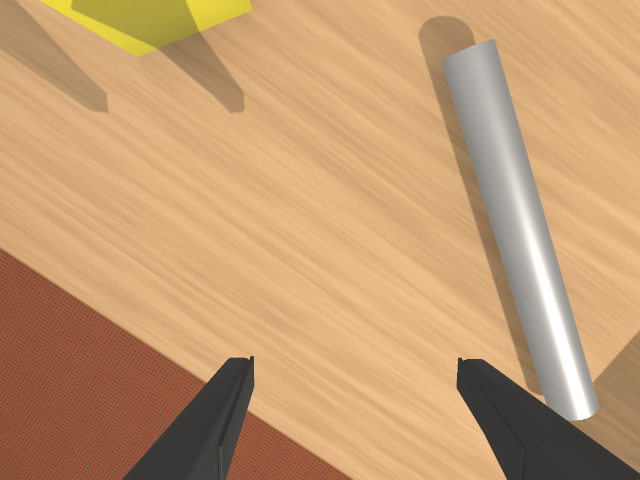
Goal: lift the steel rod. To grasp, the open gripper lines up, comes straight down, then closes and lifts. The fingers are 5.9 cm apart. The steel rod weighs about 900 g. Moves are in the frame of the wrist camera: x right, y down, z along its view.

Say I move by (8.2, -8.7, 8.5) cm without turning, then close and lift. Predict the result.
The fingers miss it, and close on air.

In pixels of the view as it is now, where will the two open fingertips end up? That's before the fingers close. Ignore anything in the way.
(450, 138) and (572, 138)

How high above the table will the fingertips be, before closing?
3.2 cm

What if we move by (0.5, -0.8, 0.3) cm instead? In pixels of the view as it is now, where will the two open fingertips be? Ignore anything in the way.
(270, 342) and (469, 343)

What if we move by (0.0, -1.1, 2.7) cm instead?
(265, 316) and (432, 317)
